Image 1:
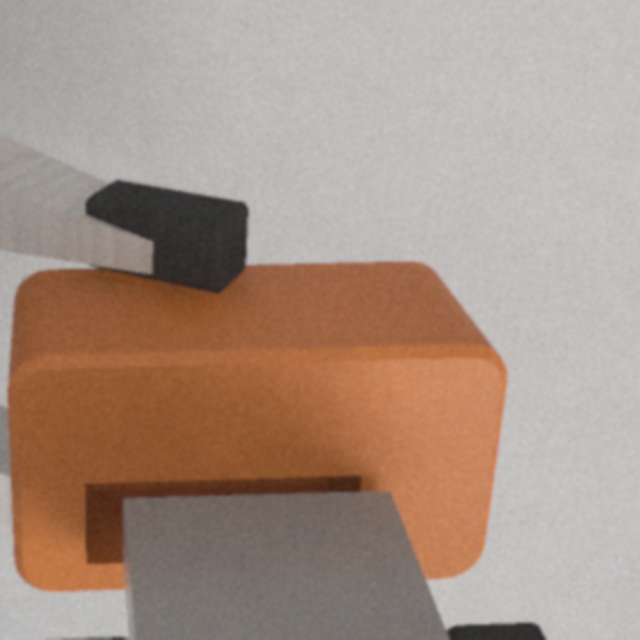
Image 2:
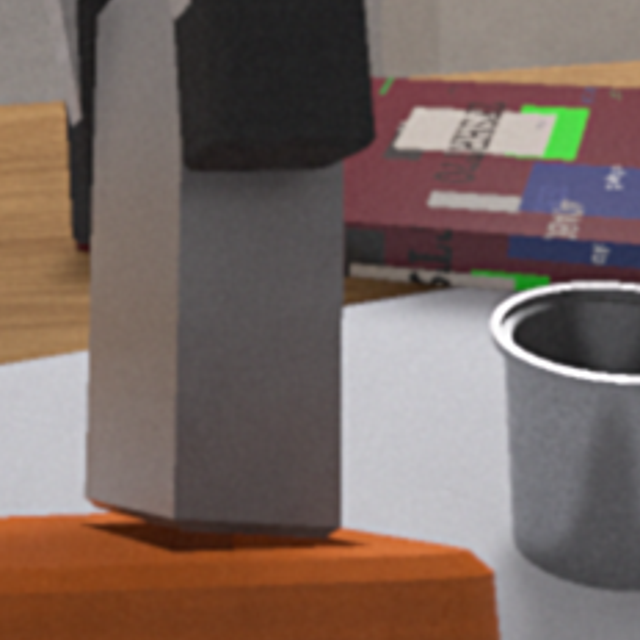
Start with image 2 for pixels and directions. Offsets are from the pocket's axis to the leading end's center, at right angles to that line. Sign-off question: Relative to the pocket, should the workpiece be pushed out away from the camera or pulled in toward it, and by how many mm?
In toward the camera, 4 mm

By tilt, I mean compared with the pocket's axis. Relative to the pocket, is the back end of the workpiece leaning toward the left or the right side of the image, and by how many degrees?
Toward the right side, 5 degrees

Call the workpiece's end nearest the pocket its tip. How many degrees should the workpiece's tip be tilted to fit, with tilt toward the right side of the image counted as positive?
5°
